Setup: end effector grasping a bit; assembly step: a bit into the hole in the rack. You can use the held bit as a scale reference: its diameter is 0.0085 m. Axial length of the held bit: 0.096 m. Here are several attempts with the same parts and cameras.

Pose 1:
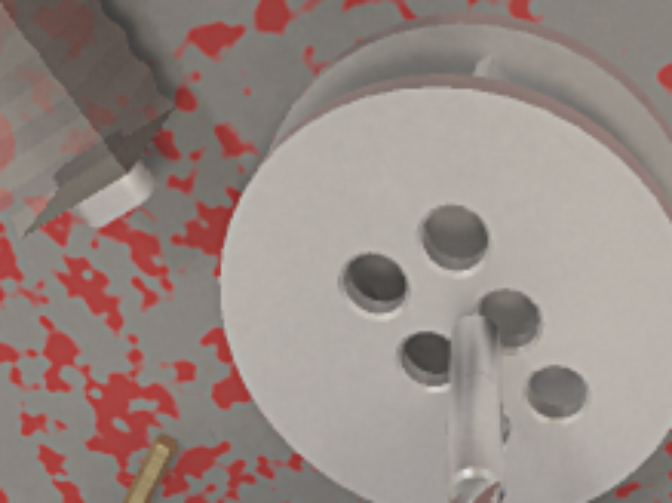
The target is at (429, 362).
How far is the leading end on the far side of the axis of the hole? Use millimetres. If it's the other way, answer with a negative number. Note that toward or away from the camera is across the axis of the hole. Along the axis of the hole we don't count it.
-9.2
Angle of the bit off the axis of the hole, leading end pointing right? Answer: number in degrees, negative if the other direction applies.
-7.4
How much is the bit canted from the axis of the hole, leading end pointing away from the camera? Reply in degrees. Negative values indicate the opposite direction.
3.3
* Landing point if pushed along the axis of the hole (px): (477, 328)

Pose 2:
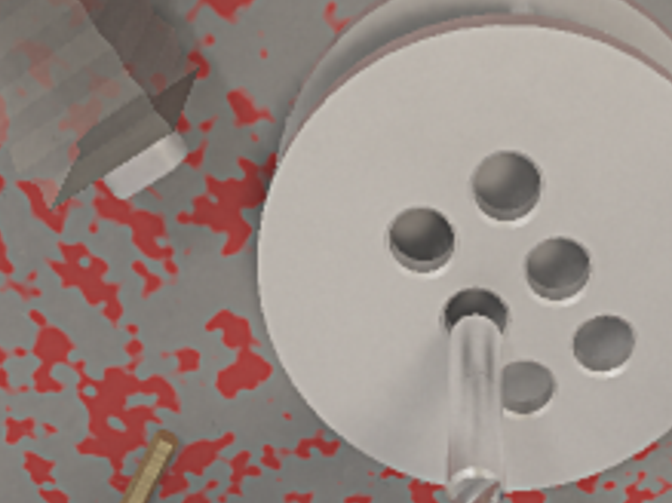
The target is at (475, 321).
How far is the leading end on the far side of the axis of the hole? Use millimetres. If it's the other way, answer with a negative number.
0.0
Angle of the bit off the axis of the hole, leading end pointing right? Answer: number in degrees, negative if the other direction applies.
0.0
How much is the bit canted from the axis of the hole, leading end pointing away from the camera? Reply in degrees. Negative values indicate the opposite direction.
0.0
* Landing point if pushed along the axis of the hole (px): (475, 321)

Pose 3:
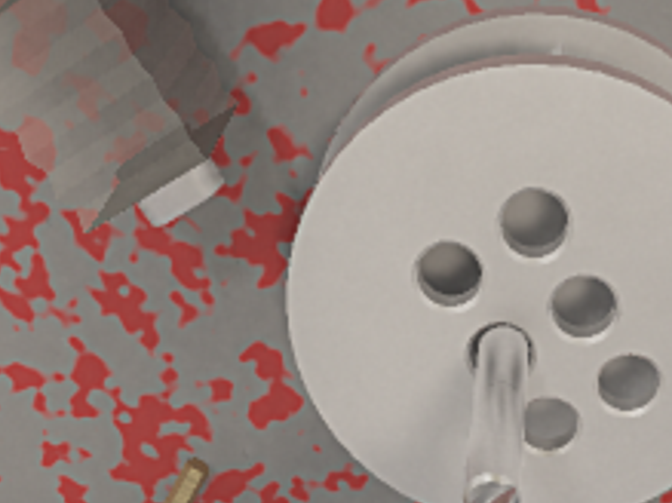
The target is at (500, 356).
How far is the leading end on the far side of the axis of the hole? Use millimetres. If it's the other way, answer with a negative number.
-2.4
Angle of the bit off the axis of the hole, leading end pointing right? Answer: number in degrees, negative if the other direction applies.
0.1
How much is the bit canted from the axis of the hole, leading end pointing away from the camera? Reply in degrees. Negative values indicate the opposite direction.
-1.3
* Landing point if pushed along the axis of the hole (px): (504, 343)

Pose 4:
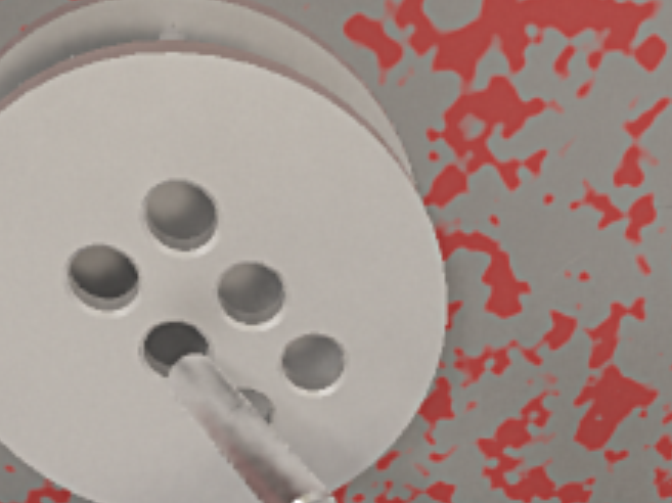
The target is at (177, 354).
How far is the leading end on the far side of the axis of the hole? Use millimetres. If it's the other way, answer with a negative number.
-1.4
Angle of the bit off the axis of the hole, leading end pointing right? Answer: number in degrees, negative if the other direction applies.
-21.3
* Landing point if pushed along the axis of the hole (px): (188, 346)
